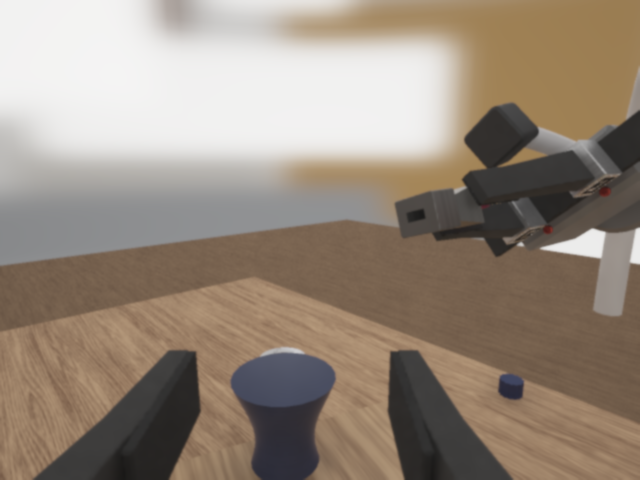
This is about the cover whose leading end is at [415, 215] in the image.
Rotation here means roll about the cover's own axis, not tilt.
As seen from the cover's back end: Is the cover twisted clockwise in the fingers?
no
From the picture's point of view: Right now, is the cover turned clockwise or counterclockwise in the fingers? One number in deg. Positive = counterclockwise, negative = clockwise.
-24
